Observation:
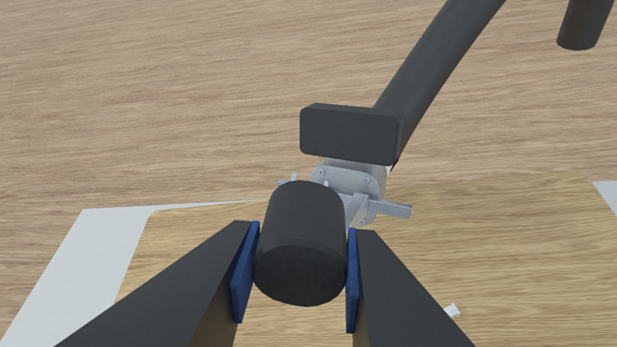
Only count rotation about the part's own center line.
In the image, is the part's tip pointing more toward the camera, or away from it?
Away
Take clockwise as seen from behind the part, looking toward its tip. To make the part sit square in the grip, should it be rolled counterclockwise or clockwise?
Counterclockwise
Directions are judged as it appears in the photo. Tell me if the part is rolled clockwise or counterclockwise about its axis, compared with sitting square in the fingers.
Clockwise
